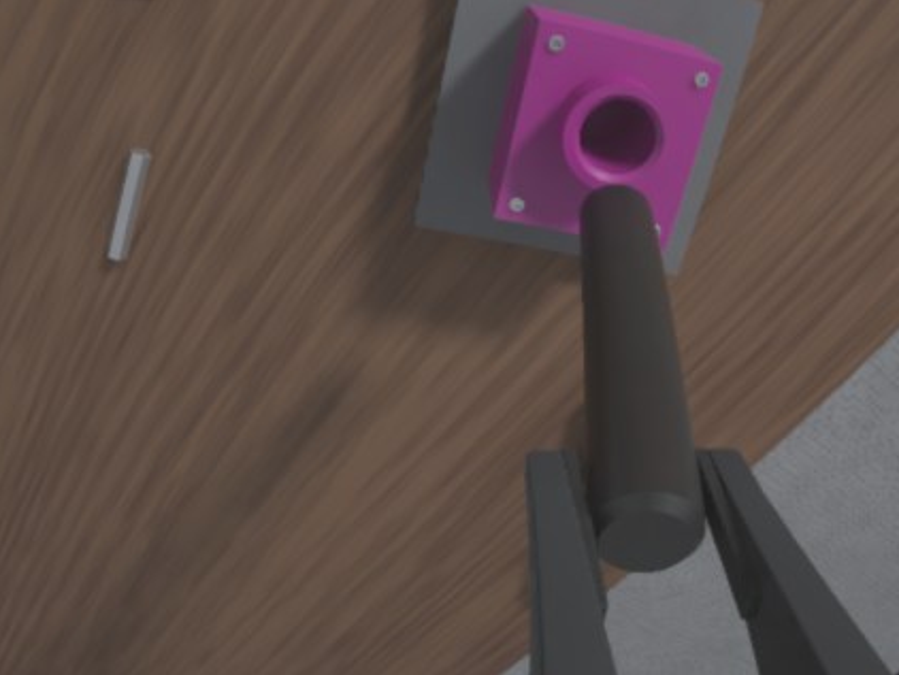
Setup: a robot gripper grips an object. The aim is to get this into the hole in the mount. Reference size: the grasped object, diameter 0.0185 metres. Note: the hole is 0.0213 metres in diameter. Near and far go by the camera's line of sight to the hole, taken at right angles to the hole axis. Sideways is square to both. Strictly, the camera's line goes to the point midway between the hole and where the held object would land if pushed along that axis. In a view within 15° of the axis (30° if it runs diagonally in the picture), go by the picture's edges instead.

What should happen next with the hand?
Swing the object's tail end 10° right, pivoting on its tip. Move the object 11.2 mm right and 9.8 mm toward the camera. Then push it straight in.
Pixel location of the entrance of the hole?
(619, 139)
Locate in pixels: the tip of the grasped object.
(615, 213)
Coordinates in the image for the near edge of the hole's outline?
(599, 106)
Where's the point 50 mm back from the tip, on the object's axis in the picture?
(628, 327)
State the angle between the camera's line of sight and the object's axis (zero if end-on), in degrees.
27°
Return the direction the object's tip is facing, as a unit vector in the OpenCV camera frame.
[0.13, -0.63, 0.76]
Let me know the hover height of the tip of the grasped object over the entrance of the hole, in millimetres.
17.5 mm
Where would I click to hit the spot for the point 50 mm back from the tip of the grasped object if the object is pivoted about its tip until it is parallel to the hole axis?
(664, 307)
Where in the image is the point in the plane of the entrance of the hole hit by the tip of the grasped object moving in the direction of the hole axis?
(602, 189)
